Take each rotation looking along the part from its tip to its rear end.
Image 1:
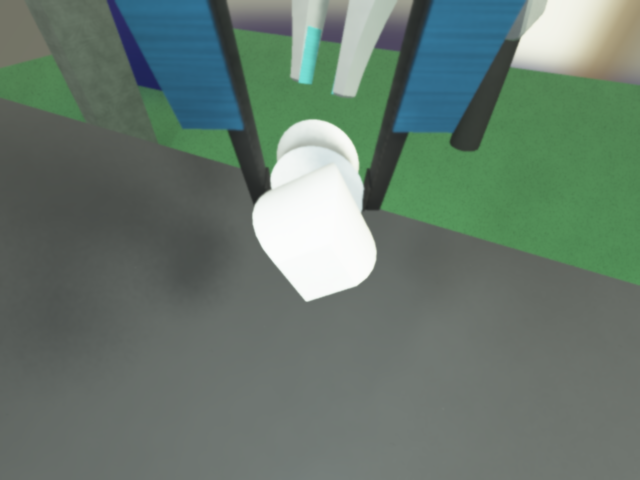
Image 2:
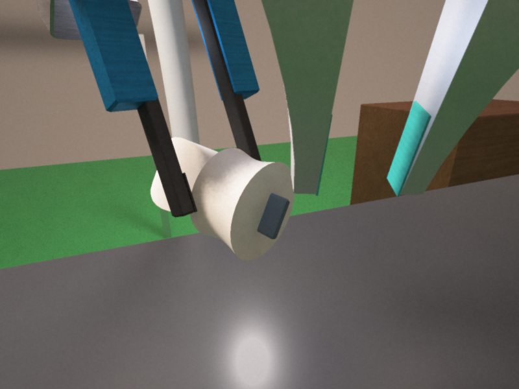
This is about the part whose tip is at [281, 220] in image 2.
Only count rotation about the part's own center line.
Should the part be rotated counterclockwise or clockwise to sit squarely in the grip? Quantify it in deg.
Counterclockwise, 27°

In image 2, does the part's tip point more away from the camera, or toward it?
Toward
